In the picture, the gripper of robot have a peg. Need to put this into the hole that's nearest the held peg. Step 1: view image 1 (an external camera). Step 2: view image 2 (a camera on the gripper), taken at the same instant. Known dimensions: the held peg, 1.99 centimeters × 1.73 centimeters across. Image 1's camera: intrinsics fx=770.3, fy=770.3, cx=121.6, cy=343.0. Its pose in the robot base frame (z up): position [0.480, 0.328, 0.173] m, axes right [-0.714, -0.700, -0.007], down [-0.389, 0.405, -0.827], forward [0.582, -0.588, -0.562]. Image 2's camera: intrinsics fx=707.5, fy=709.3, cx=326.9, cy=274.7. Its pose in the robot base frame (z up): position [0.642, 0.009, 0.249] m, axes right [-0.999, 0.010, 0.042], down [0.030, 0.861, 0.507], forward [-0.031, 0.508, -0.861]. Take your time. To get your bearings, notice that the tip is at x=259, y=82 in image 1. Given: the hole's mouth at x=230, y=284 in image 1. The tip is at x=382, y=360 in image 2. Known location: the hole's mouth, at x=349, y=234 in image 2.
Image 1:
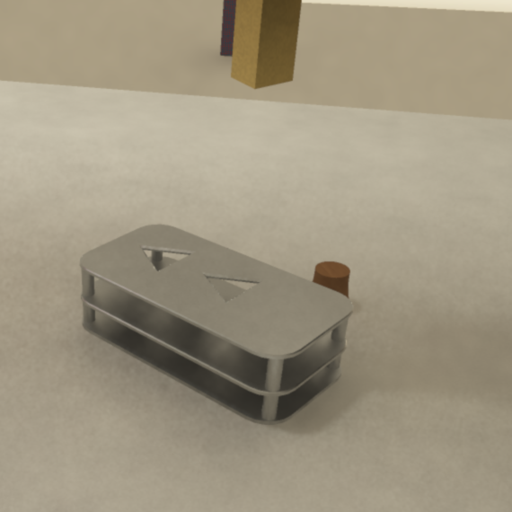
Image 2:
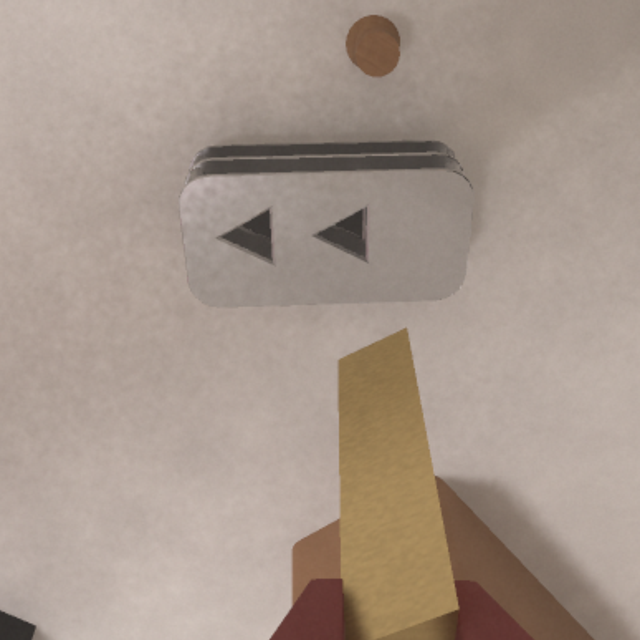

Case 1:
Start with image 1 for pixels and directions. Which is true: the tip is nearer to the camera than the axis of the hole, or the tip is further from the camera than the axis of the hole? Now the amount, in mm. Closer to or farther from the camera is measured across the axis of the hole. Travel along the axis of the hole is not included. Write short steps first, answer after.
Image 1: tip at x=259, y=82, hole at x=230, y=284
Image 2: tip at x=382, y=360, hole at x=349, y=234
Let g be the gap along the axis, d the offset away from image 1's camera, and s the offset to the right in image 1
s ≈ 3.7 mm
In image 1 it looks 64.5 mm out along the axis: 0.87 g + 0.49 d = 64.5
In image 2 it looks 33.3 mm out along the axis: 0.46 g - 0.79 d - 0.4 s = 33.3
Solving: g = 74.5 mm, d = -0.6 mm
=> 0.6 mm nearer
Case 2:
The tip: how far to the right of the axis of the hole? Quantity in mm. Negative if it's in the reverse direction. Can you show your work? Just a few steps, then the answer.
Tip at x=259, y=82, hole at x=230, y=284
Gap along the axis ≈ 74.4 mm
Pushed straight in, it lands at x=240, y=286
Its miss has a component of 9.9 px to the right
Scale that way ≈ 2.72 px/mm
Offset = 9.9 / 2.72 = 3.6 mm
=> 3.6
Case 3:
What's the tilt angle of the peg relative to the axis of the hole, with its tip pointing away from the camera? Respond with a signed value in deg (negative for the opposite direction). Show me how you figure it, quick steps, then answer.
Tip at x=259, y=82
20 mm back along its center line: x=265, y=14
If it were straight, that would be at x=265, y=14
The difference has a component of 1.2 px further from the camera
At about 0.68 px/mm, that's 1.2 / 0.68 = 1.8 mm
Its rear end leans asin(1.8 / 20) = 5° that way, so its tip points nearer to the camera
=> -5
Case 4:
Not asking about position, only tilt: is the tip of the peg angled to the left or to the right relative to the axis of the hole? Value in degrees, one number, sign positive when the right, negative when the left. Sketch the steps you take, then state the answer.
Tip at x=259, y=82
20 mm back along its center line: x=265, y=14
If it were straight, that would be at x=265, y=14
The difference has a component of 0.1 px to the right
At about 3.34 px/mm, that's 0.1 / 3.34 = 0.0 mm
Its rear end leans asin(0.0 / 20) = 0° that way
=> 0
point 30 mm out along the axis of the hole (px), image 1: x=236, y=210
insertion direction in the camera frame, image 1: [0.01, 0.83, 0.56]
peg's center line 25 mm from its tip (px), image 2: x=389, y=421
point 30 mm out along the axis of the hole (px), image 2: x=356, y=278
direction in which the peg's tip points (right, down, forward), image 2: [0.01, -0.45, 0.89]
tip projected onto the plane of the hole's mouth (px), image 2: x=359, y=229
